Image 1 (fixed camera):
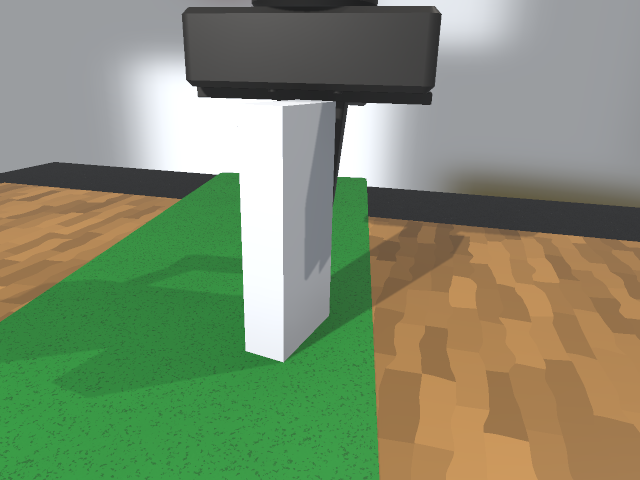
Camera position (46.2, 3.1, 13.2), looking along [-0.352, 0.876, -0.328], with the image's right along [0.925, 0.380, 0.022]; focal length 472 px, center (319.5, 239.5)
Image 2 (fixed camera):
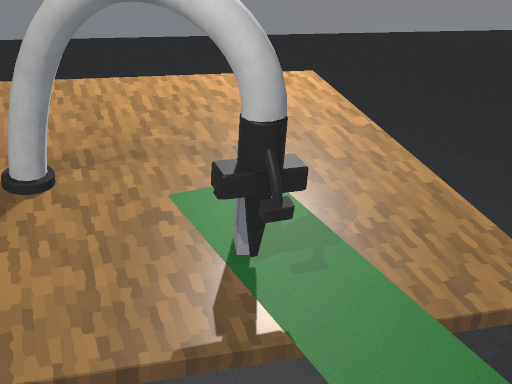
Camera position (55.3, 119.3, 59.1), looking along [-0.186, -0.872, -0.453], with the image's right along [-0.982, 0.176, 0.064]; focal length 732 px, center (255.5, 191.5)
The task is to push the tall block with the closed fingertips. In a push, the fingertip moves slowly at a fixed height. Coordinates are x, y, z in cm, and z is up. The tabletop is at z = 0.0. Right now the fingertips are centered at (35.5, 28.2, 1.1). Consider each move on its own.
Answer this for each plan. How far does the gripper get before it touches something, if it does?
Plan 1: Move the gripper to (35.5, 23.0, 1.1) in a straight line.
About 0.7 cm
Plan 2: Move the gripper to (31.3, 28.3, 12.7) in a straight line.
All the way
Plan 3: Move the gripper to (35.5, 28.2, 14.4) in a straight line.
All the way
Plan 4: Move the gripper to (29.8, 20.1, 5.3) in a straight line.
About 1.8 cm
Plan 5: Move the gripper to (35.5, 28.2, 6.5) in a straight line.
All the way
